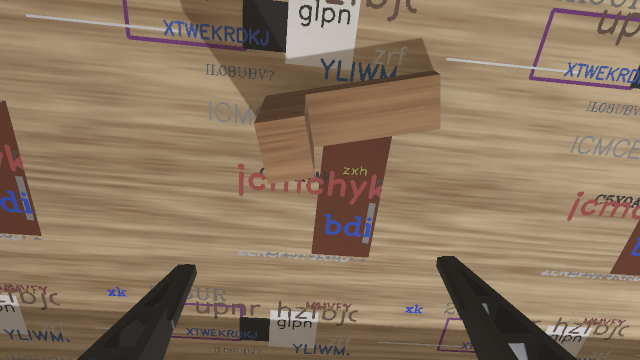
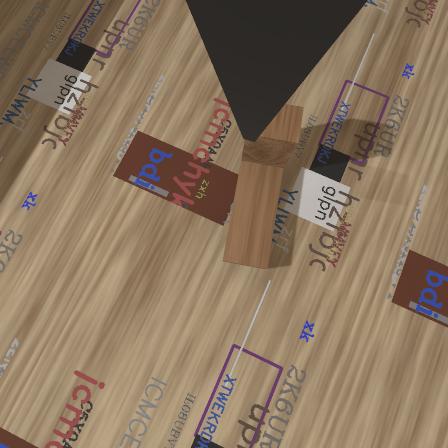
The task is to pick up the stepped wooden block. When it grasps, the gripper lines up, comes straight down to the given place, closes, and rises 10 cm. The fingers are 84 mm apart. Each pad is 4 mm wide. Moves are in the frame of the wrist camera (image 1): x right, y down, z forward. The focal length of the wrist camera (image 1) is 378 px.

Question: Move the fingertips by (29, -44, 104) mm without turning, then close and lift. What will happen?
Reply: A finger hits the stepped wooden block on the way in.

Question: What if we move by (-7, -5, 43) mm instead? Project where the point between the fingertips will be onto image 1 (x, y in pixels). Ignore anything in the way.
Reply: (302, 233)

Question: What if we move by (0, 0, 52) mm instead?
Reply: (317, 240)

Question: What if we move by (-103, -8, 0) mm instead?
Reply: (21, 241)

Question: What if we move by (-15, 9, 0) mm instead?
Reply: (274, 291)

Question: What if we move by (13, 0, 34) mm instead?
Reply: (346, 247)

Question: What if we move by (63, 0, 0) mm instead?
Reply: (497, 264)

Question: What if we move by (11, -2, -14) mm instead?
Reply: (351, 269)
